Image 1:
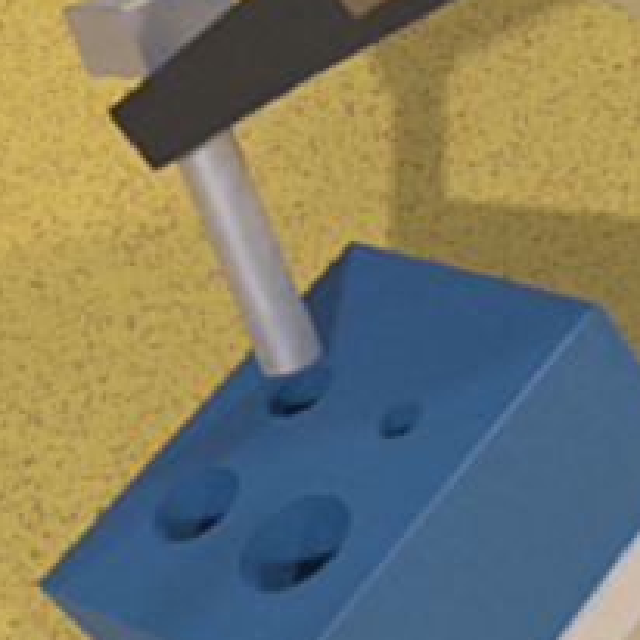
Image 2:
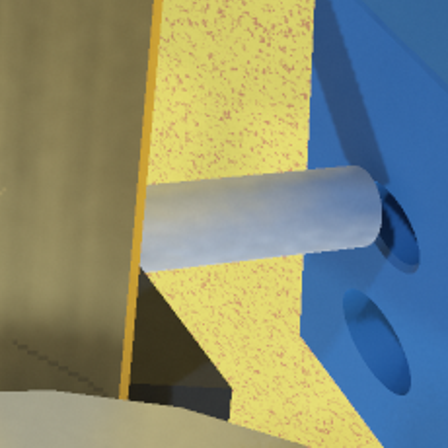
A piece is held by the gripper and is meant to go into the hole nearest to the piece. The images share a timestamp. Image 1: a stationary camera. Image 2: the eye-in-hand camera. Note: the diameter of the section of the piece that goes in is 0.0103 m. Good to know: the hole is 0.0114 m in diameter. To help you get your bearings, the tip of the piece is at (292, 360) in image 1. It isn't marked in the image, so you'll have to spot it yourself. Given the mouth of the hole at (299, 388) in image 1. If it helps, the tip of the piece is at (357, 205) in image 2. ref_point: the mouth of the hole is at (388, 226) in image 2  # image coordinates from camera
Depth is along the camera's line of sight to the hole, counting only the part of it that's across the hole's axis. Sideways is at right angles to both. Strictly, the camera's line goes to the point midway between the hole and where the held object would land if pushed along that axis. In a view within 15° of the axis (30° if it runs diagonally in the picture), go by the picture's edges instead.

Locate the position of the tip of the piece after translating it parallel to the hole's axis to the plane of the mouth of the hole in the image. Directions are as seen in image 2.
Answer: (377, 196)
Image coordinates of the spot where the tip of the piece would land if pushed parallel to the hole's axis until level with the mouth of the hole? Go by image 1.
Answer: (301, 371)
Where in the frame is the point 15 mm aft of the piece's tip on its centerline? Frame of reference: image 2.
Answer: (255, 216)
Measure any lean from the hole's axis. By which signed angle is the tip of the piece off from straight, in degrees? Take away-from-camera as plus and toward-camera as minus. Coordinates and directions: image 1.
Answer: -13°
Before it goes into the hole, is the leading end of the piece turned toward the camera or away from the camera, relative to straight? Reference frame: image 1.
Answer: toward
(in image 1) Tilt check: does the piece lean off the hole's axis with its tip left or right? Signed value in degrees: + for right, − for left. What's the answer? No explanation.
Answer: -15
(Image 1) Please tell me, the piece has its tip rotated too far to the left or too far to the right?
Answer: Too far to the left.
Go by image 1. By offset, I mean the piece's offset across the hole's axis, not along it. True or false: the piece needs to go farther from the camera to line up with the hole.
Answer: False
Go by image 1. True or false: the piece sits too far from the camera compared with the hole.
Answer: True
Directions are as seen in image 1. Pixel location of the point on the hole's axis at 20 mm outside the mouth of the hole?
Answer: (235, 309)
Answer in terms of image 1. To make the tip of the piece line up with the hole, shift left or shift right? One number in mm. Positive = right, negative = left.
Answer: -2
